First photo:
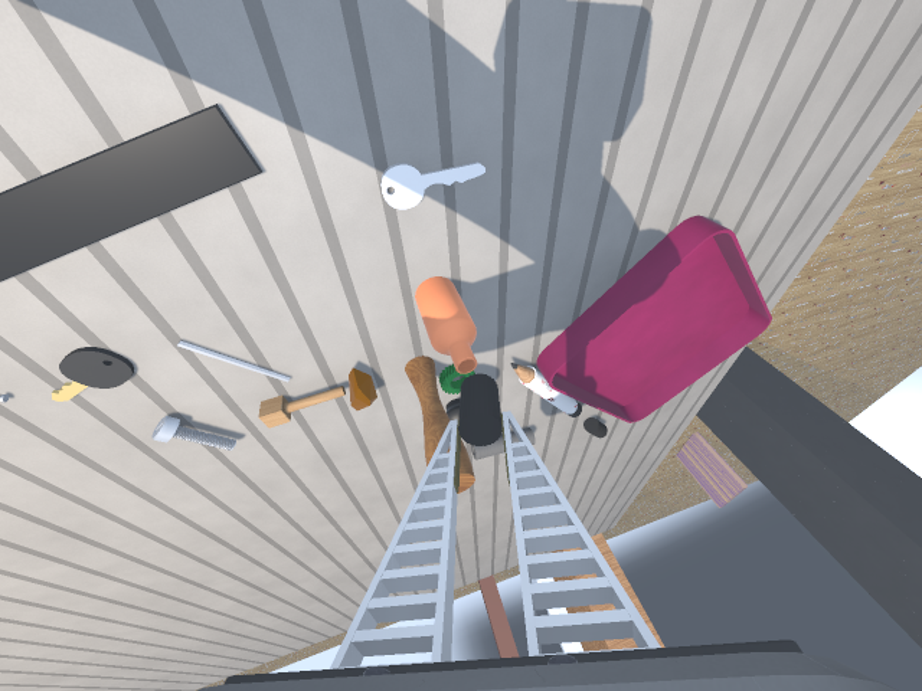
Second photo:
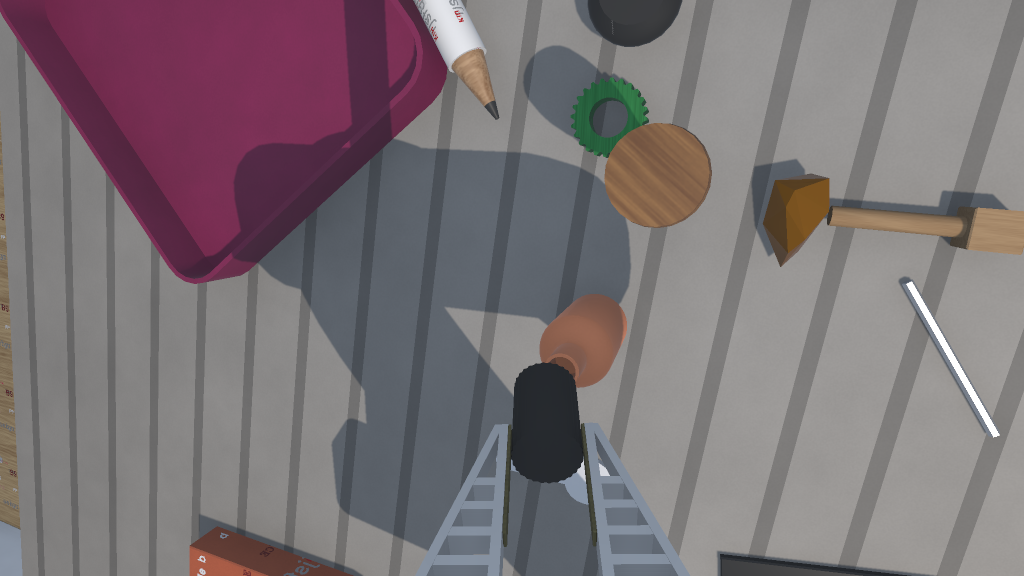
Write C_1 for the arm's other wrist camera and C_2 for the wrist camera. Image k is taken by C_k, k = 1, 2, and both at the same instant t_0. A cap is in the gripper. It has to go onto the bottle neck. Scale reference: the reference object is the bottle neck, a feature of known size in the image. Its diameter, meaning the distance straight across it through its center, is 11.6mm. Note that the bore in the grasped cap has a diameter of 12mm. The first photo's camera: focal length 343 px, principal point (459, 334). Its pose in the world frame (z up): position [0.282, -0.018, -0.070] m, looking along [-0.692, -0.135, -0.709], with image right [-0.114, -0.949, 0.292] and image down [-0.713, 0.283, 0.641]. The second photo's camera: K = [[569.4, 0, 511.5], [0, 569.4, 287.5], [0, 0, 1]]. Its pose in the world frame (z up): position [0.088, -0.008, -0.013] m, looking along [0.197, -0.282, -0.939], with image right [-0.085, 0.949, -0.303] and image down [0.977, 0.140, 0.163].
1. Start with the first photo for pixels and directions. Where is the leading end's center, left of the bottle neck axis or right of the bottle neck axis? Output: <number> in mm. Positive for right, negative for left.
1
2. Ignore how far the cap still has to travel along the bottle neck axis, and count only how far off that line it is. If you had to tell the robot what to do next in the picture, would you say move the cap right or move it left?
I'd say move it left.
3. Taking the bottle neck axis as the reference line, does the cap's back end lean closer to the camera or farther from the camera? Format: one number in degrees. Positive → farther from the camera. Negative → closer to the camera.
-20
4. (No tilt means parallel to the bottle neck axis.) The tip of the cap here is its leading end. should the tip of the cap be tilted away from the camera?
no
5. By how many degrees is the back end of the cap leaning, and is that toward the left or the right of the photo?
13°, toward the left.
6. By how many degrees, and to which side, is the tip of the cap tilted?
13° to the right
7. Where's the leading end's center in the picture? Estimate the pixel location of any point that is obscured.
(479, 388)
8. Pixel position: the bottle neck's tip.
(466, 366)
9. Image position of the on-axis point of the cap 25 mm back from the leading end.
(480, 425)
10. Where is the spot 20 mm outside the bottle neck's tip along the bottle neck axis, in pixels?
(479, 396)
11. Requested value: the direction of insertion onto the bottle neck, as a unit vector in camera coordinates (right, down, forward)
[-0.29, -0.64, 0.71]
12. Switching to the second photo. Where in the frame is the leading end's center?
(545, 387)
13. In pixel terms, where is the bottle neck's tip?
(560, 371)
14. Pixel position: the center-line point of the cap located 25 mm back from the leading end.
(546, 449)
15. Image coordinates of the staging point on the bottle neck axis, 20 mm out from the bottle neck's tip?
(545, 392)
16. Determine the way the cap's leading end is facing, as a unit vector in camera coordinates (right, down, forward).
[0.03, -0.47, 0.88]
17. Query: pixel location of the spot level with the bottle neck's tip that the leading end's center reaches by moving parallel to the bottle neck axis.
(557, 371)
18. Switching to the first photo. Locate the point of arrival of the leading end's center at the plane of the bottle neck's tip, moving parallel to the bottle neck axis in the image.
(468, 365)
